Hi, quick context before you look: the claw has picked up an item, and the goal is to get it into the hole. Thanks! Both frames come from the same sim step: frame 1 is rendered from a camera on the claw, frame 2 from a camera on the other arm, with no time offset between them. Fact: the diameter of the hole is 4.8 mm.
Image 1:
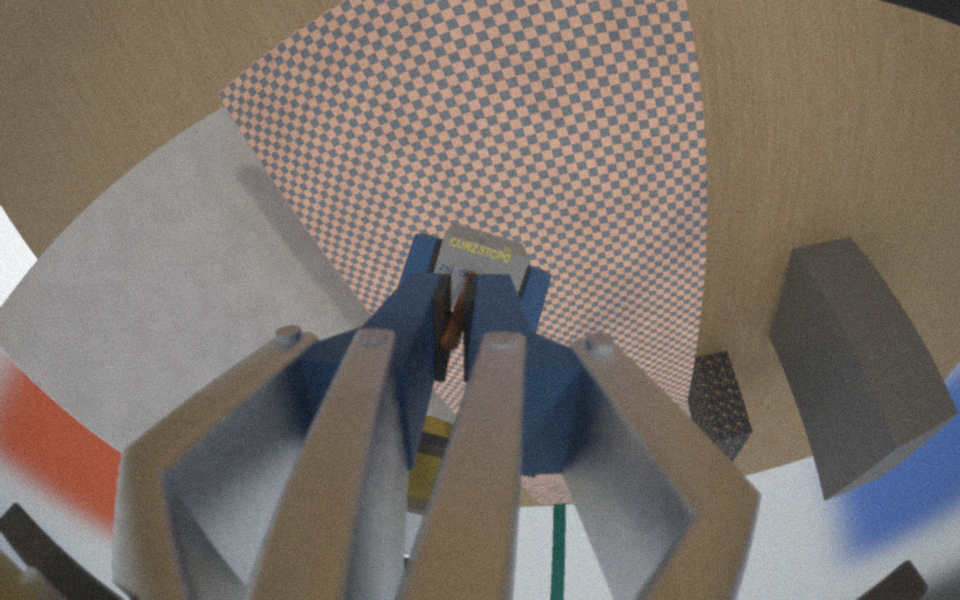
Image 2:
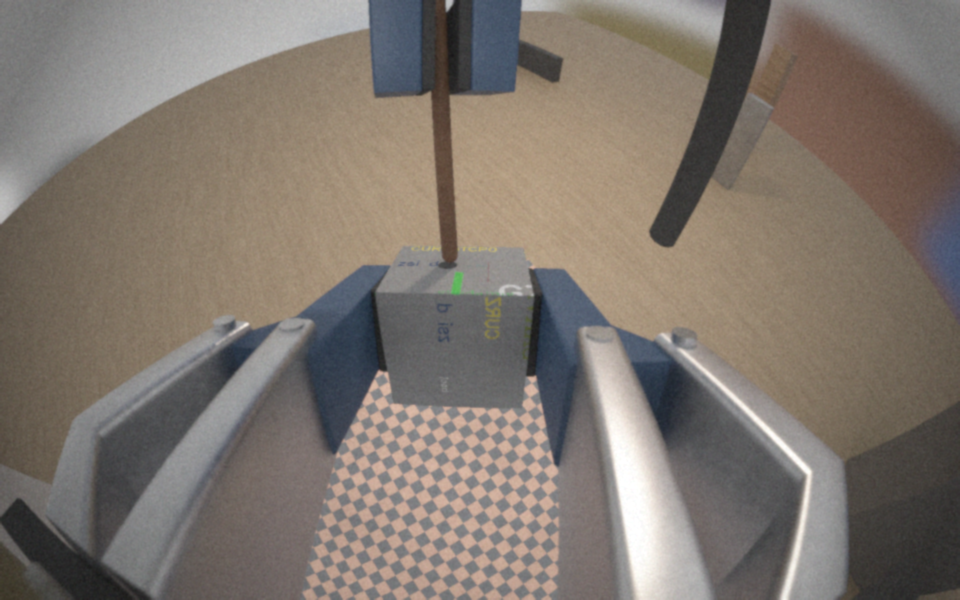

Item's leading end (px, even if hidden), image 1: (472, 274)
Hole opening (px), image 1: (470, 276)
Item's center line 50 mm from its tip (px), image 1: (457, 320)
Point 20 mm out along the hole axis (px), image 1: (467, 292)
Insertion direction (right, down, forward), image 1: [0.01, -0.34, 0.94]
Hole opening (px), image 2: (447, 265)
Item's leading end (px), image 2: (450, 262)
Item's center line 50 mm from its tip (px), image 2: (438, 53)
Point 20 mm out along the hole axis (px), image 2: (445, 184)
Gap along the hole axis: 0.4 mm
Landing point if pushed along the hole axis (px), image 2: (450, 263)
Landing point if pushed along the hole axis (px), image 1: (472, 274)
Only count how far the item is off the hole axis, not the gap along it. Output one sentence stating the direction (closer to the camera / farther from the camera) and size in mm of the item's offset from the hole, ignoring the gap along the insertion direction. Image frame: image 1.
The item is 1.0 mm closer to the camera.
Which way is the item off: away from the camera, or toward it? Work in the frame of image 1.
toward
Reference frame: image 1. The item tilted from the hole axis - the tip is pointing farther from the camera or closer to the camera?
Farther
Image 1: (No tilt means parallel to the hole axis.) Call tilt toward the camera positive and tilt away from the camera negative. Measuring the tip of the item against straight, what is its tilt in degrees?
-2°
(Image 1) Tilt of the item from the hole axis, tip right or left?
Right
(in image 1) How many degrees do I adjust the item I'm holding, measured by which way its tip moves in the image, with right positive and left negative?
-3°
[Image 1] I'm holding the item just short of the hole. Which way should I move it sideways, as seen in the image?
Left.
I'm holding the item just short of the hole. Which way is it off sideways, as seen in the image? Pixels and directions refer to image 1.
Right.
